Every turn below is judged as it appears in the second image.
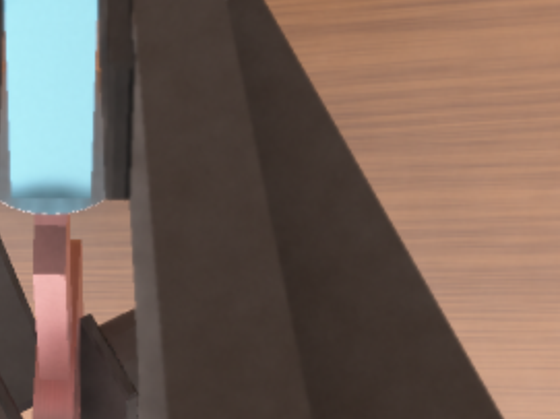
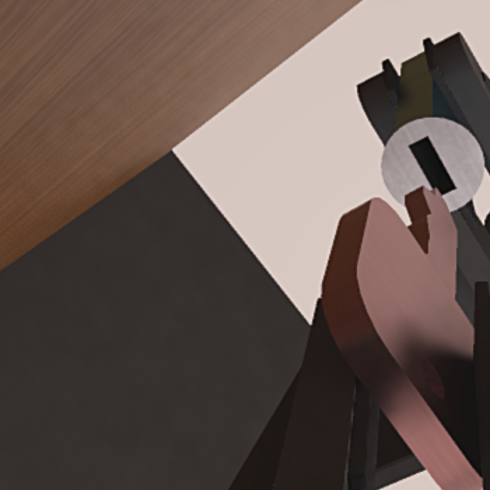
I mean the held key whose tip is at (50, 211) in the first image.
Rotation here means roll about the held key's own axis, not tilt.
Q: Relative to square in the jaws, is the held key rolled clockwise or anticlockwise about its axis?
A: anticlockwise
